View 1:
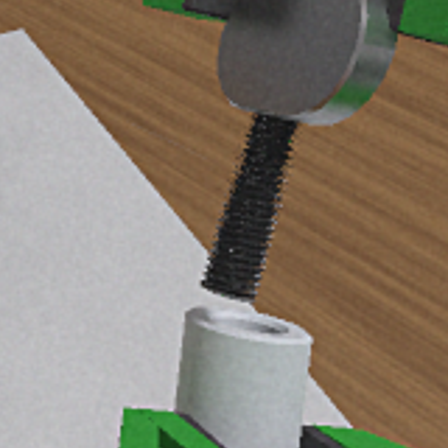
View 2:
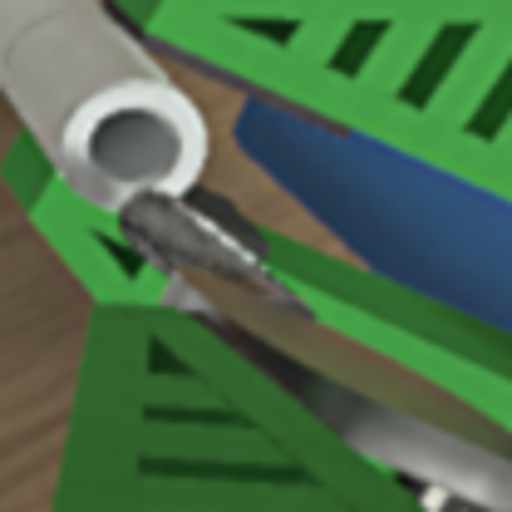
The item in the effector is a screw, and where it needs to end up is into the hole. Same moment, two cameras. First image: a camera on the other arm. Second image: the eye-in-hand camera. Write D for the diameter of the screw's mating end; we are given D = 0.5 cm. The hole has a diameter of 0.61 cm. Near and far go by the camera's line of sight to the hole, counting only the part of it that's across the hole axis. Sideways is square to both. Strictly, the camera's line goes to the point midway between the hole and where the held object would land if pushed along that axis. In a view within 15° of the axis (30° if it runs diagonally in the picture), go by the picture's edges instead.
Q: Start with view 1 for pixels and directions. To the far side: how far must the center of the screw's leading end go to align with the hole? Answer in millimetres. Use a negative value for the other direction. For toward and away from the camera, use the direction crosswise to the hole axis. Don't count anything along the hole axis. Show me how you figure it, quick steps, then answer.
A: View 1: tip at (227, 294), hole at (247, 321)
View 2: tip at (149, 219), hole at (131, 148)
Let g be the gap along the axis, d the offset away from view 1's camera, and s the offset to the right in view 1
s ≈ -1.9 mm
In view 1 it looks 2.3 mm out along the axis: 0.97 g + 0.23 d = 2.3
In view 2 it looks 4.7 mm out along the axis: 0.52 g - 0.85 d + 0.06 s = 4.7
Solving: g = 3.2 mm, d = -3.7 mm
Answer: 3.7
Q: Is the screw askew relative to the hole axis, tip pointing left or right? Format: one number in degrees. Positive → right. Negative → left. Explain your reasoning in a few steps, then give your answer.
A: Tip at (227, 294)
20 mm back along its center line: (281, 97)
If it were straight, that would be at (250, 92)
The difference has a component of 31.8 px right
At about 12.42 px/mm, that's 31.8 / 12.42 = 2.6 mm
Its tail end leans asin(2.6 / 20) = 7° that way, so its tip points left
Answer: -7
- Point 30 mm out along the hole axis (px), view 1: (281, 25)
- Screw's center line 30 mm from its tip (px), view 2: (390, 424)
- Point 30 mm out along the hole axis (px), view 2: (315, 381)
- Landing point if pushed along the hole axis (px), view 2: (134, 198)
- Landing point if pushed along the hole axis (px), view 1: (223, 325)
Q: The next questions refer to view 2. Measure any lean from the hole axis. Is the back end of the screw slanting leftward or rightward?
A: It slants rightward.
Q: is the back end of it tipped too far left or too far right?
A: right
